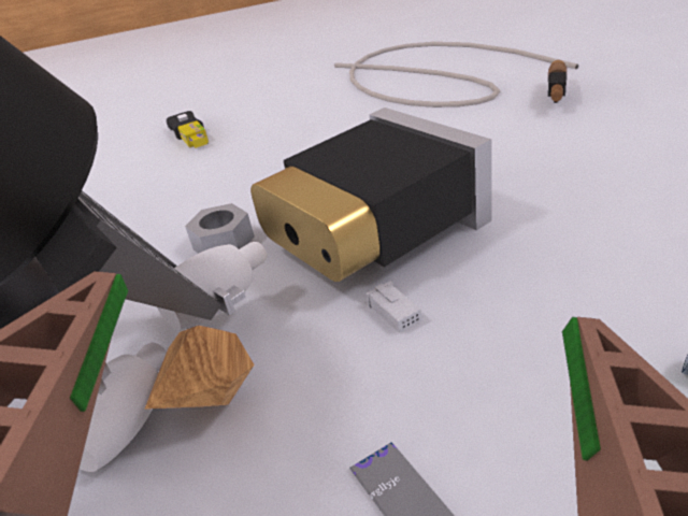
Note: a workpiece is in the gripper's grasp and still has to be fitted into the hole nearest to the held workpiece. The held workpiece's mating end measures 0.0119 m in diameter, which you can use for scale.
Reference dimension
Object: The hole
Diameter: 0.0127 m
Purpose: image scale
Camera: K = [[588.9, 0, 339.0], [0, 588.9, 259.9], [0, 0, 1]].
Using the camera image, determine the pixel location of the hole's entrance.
(291, 234)
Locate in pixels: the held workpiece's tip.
(260, 250)
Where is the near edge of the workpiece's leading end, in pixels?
(264, 248)
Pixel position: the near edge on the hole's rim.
(296, 231)
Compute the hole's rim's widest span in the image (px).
25
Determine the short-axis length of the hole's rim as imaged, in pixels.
10
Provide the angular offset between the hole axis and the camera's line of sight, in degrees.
66.8
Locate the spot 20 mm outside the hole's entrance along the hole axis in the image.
(258, 251)
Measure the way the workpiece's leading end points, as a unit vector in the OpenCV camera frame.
[0.70, -0.49, 0.52]
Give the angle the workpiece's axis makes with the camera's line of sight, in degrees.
64.5
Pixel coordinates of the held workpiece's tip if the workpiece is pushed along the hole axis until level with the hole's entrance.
(291, 233)
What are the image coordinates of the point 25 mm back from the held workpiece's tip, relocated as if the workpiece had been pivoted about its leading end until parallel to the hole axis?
(216, 273)
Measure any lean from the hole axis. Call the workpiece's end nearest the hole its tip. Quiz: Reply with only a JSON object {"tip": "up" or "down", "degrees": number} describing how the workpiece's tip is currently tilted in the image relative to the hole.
{"tip": "up", "degrees": 3.8}
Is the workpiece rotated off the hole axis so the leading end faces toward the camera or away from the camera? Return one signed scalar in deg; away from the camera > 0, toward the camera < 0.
5.8
